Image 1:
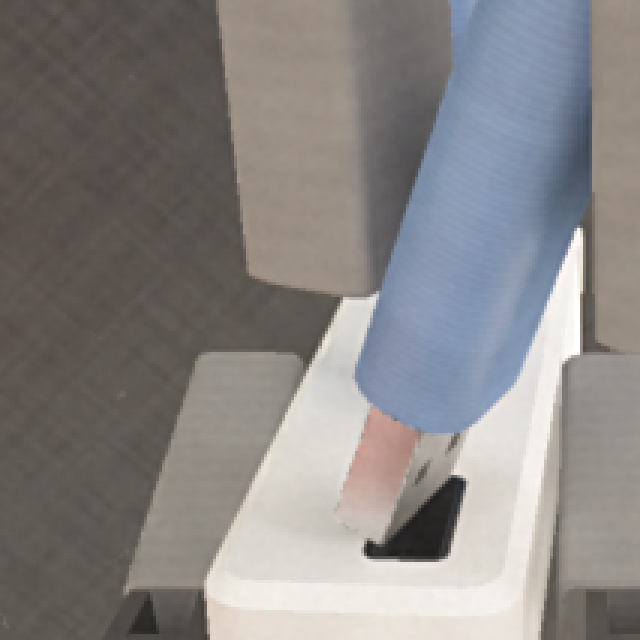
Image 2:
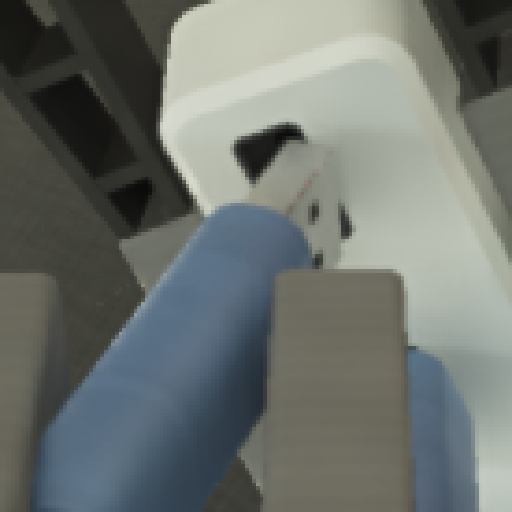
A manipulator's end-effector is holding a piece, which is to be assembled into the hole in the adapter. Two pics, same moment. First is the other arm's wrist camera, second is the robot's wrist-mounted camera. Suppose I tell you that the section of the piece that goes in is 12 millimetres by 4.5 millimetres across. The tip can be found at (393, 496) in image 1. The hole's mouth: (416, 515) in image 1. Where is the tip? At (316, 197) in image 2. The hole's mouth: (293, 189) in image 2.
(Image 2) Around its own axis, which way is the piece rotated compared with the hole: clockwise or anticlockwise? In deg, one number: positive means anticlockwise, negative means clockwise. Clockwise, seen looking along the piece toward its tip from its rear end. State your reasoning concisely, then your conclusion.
Across its tip, its midline runs from (293, 193) to (339, 201)
Matched to the hole, that would run from (294, 200) to (338, 194)
So it's rolled about 19° clockwise
Answer: -19

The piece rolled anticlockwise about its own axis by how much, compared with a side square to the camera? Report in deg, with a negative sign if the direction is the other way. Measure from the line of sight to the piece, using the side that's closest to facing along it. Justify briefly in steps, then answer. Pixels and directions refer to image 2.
Across its tip, its midline runs from (293, 193) to (339, 201)
Square to the camera, that would run from (295, 183) to (337, 211)
So it's rolled about 31° anticlockwise
Answer: 31

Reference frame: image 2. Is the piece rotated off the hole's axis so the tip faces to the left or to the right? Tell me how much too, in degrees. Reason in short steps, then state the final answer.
Tip at (316, 197)
30 mm back along its center line: (174, 402)
If it were straight, that would be at (312, 425)
The difference has a component of 139.3 px to the left
At about 12.84 px/mm, that's 139.3 / 12.84 = 10.8 mm
Its rear end leans asin(10.8 / 30) = 21° that way, so its tip points to the right
Answer: 21 degrees right

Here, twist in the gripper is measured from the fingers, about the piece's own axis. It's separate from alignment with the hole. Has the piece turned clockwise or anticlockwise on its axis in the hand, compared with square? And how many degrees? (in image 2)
3 degrees anticlockwise

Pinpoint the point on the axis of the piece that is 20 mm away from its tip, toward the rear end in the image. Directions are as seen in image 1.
(467, 292)

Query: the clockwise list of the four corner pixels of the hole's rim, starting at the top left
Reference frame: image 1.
(395, 477), (458, 479), (438, 557), (370, 555)

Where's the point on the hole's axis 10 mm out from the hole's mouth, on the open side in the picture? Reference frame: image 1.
(412, 400)

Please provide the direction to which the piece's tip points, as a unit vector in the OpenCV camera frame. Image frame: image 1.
[-0.34, 0.77, 0.54]

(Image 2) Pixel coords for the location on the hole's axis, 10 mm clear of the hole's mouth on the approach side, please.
(291, 258)

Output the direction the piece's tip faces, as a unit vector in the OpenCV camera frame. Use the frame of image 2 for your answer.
[0.34, -0.56, 0.75]

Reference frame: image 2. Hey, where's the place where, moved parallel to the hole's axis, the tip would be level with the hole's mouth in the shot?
(316, 189)

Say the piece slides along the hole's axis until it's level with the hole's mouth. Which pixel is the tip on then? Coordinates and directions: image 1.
(393, 510)
